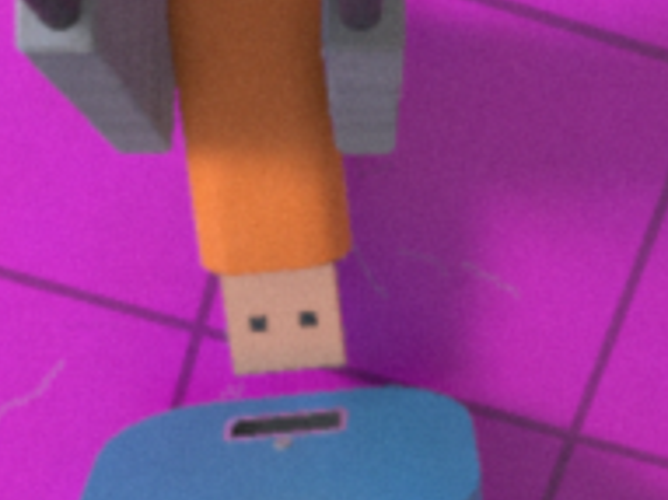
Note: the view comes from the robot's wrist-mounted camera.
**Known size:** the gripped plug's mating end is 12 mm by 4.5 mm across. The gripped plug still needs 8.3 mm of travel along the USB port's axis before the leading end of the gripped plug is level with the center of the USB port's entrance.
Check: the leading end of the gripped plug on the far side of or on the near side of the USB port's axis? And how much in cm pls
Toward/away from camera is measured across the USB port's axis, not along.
near side, 0.3 cm
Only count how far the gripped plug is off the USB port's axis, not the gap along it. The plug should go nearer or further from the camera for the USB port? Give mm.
Further, 3 mm.
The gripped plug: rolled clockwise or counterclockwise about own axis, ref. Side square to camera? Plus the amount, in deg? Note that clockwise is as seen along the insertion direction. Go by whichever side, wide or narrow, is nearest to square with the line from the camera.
clockwise, 6°
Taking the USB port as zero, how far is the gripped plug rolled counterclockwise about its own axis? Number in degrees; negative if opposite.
0
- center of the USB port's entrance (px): (285, 424)
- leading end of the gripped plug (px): (290, 363)
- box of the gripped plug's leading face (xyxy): [234, 350, 346, 376]
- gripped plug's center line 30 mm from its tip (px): (255, 91)
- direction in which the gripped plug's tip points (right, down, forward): [0.10, 0.94, 0.32]
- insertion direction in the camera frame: [0.10, 0.94, 0.32]
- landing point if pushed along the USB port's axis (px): (299, 432)
